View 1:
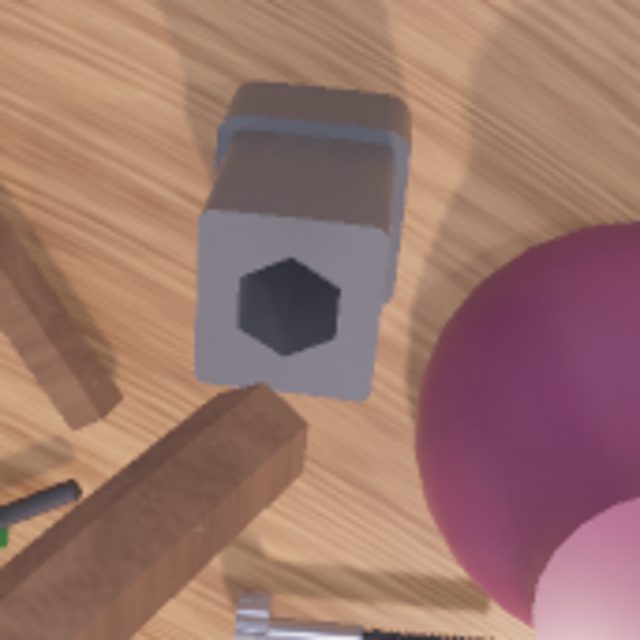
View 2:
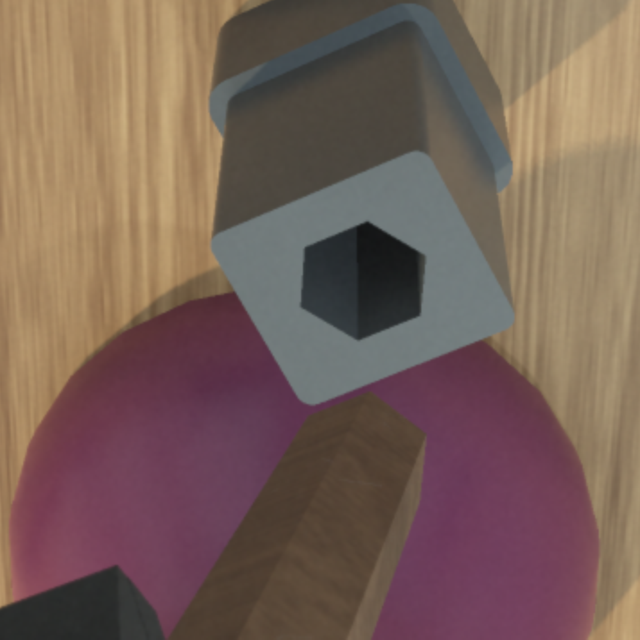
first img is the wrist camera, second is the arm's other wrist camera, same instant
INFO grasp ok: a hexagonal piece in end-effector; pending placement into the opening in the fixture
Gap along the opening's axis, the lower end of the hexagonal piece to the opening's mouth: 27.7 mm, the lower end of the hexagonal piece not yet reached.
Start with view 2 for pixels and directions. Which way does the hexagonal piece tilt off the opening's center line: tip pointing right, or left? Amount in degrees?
right, 7.5°
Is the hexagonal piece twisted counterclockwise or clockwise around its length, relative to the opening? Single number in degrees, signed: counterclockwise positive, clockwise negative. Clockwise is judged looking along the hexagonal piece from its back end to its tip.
-0.4
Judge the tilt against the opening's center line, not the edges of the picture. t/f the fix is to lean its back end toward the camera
false
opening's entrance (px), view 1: (287, 308)
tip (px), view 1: (260, 432)
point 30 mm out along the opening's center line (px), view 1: (258, 443)
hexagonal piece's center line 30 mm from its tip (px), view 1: (84, 586)
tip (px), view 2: (363, 458)
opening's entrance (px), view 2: (362, 281)
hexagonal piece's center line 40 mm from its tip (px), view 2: (282, 626)
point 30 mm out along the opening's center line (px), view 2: (365, 475)
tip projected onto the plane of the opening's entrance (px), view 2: (361, 282)
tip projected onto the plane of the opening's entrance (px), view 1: (287, 309)
